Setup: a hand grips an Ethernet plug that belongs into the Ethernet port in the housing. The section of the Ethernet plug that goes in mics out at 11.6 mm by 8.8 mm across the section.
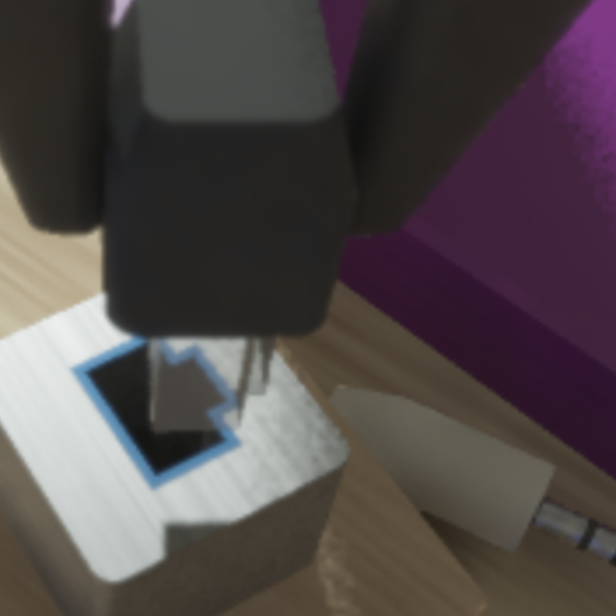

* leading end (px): (190, 370)
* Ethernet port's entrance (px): (154, 405)
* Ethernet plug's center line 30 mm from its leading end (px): (228, 78)
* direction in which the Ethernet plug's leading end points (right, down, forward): [0.01, 0.61, 0.79]
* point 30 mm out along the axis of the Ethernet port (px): (175, 173)
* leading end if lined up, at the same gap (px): (161, 330)
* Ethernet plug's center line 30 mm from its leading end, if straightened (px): (226, 94)
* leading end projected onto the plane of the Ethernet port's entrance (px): (180, 444)

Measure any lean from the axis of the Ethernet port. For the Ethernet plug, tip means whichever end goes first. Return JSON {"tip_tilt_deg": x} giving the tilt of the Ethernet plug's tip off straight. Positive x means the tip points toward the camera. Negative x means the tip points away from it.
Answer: {"tip_tilt_deg": 3}

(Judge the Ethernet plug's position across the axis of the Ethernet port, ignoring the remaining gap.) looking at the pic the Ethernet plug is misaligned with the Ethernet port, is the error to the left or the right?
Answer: to the right

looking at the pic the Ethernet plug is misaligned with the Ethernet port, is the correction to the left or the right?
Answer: to the left

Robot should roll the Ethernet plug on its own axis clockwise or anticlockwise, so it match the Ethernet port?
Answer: anticlockwise

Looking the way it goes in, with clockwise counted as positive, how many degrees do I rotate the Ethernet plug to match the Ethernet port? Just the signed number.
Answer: -29

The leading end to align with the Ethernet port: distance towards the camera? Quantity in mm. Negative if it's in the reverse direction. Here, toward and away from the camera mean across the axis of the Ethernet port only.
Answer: -3.5

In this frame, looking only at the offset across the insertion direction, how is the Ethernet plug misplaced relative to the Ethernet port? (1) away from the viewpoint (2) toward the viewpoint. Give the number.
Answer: 2

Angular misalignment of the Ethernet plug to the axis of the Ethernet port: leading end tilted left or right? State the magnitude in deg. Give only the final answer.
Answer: 0°
